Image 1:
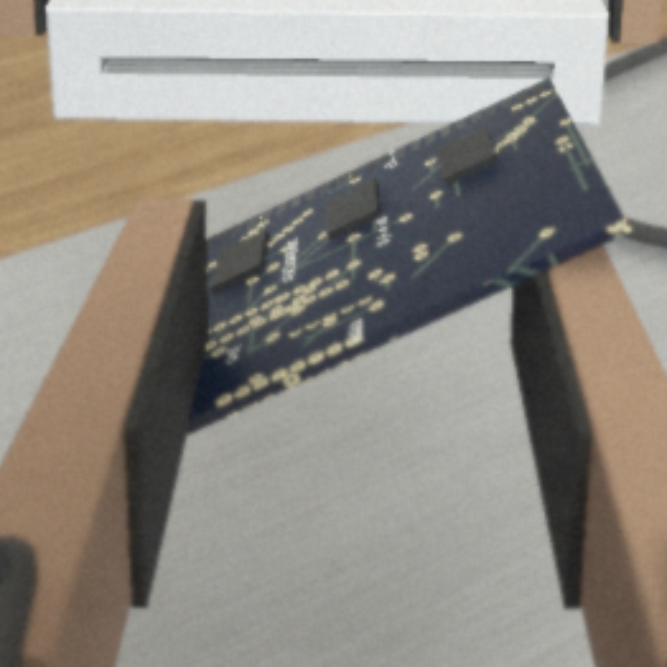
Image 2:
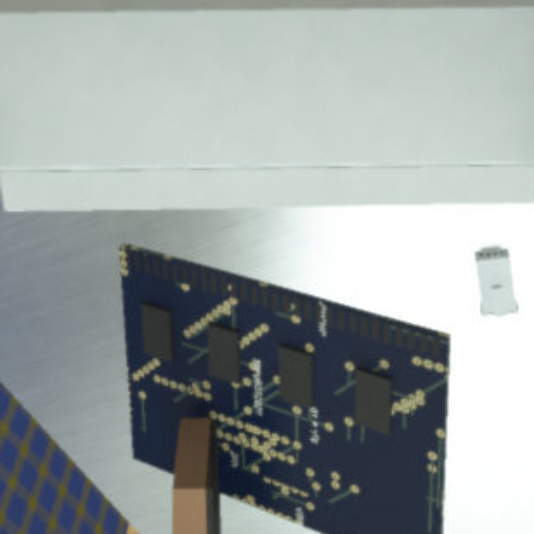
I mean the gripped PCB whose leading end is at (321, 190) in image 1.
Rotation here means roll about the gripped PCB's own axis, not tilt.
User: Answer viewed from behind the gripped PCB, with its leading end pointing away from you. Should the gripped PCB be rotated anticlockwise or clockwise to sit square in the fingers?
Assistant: clockwise
